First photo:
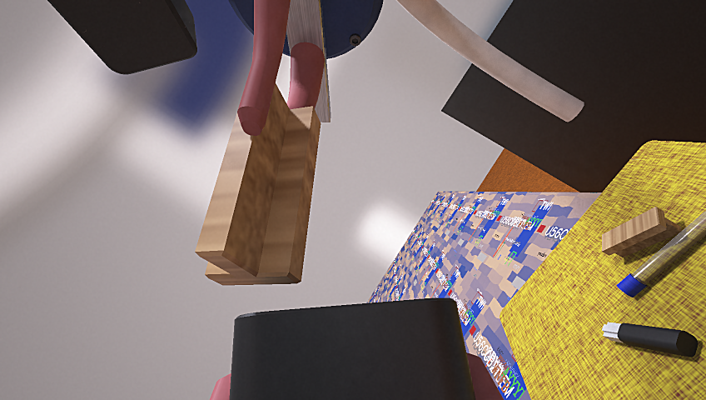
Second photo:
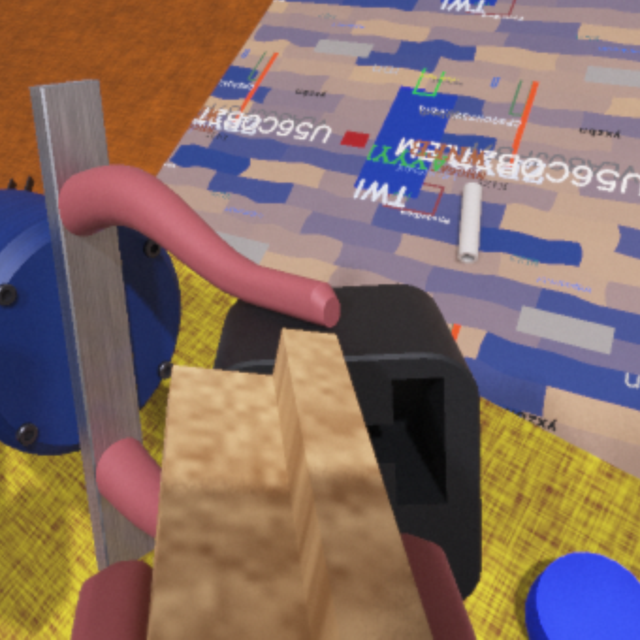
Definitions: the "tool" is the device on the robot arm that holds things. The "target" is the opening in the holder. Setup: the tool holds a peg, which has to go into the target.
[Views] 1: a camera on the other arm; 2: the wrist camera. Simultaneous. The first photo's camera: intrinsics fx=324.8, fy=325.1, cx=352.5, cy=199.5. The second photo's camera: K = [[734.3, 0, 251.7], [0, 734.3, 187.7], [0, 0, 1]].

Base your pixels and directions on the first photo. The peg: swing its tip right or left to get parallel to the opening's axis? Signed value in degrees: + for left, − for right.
-8
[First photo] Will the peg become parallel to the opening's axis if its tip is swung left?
No
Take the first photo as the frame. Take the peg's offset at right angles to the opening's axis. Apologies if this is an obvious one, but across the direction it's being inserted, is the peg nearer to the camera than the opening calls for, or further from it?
nearer
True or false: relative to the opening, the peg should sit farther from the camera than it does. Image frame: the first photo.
True
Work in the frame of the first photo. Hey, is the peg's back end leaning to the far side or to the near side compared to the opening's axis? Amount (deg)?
5° to the far side
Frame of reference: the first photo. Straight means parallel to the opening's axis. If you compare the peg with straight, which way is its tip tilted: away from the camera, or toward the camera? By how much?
Toward the camera, 5 degrees
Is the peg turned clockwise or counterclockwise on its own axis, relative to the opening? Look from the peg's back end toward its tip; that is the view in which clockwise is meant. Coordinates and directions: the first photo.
Clockwise
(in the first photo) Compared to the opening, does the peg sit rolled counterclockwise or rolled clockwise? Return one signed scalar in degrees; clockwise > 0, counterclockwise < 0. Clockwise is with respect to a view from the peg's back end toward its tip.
14
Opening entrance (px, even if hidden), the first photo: (315, 318)
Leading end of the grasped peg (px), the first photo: (237, 272)
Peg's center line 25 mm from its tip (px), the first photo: (259, 174)
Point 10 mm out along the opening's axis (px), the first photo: (314, 277)
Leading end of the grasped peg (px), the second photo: (246, 389)
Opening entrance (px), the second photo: (374, 444)
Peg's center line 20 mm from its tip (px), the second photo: (255, 496)
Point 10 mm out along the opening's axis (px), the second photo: (382, 485)
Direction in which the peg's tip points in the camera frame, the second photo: [-0.06, -0.33, 0.94]
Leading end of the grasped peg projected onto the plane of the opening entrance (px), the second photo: (250, 359)
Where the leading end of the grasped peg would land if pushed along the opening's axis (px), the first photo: (234, 317)
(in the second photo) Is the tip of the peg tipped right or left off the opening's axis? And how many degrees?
6° left
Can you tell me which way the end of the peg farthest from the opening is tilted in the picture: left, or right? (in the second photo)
Right
